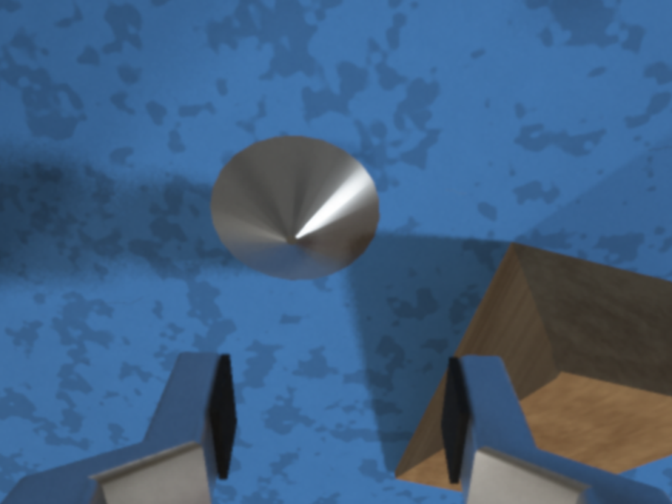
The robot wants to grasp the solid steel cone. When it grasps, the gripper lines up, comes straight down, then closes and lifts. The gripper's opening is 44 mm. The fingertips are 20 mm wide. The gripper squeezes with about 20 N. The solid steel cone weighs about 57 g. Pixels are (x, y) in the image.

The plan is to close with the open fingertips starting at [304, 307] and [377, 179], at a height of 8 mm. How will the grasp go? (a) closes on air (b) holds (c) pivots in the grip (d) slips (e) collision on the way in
d
